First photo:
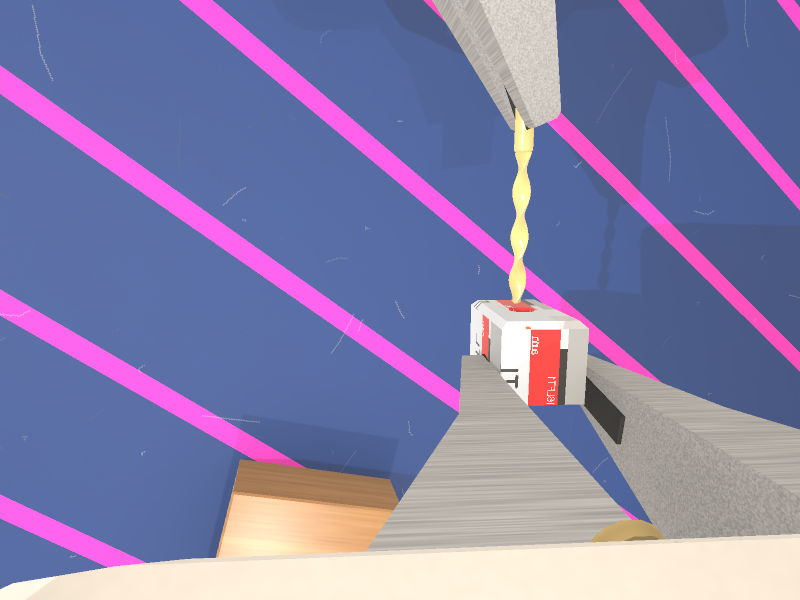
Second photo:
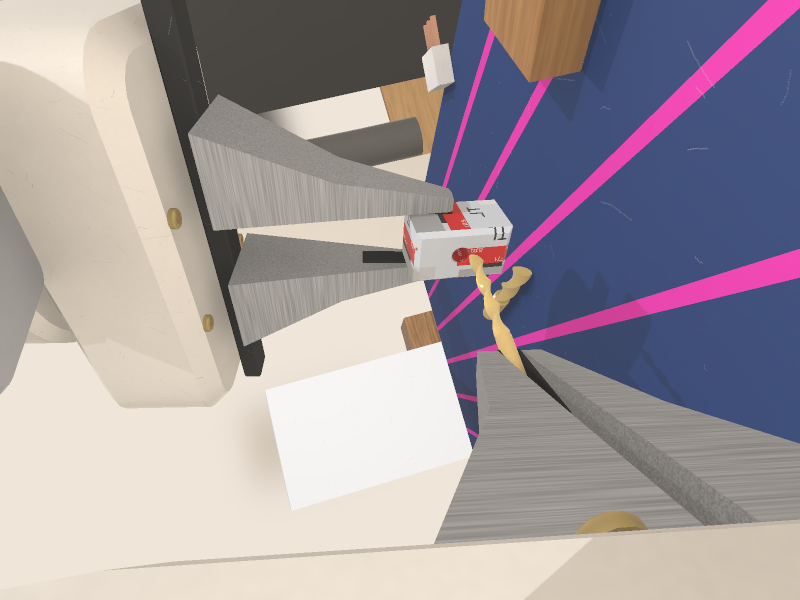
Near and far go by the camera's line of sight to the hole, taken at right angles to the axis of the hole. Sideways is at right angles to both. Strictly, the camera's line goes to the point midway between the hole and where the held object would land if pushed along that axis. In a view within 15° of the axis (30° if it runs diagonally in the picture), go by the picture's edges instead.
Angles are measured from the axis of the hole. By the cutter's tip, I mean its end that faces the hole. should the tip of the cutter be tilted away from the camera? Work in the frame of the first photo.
no

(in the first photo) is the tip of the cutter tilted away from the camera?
yes

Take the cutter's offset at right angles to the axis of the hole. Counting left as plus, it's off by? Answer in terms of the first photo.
1 mm

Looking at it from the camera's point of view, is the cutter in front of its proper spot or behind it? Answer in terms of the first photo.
behind
